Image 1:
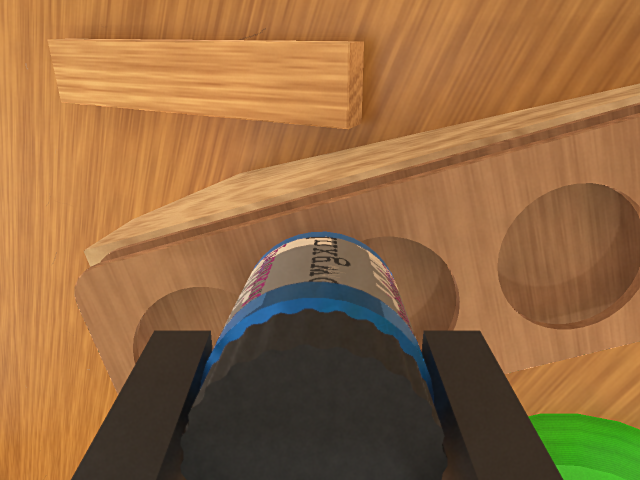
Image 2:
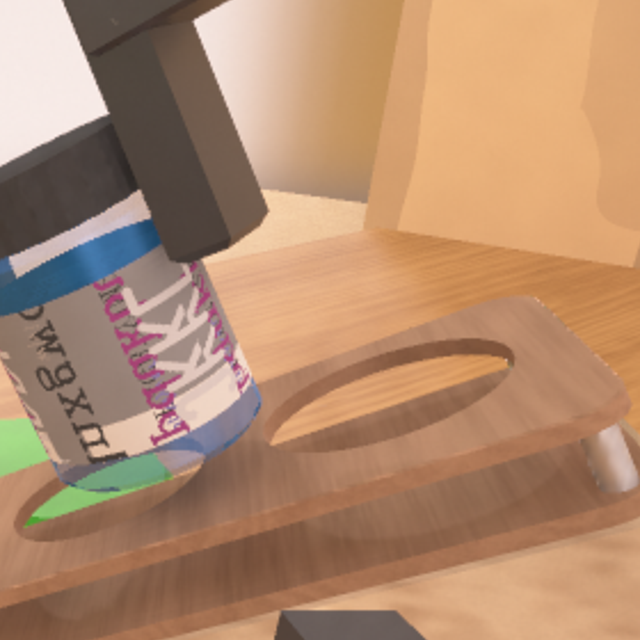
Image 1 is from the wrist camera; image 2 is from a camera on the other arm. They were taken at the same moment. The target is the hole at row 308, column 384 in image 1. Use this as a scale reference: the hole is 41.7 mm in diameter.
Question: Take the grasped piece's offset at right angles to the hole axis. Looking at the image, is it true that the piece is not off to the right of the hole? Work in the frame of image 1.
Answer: Yes
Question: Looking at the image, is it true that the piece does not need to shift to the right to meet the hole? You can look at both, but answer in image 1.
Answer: No
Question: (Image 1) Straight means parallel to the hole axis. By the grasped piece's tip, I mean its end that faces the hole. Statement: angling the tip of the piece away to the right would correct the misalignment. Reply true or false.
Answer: false
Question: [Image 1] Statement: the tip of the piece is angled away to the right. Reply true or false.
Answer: true
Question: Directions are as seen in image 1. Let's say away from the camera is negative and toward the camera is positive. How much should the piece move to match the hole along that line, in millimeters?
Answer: -8.5 mm
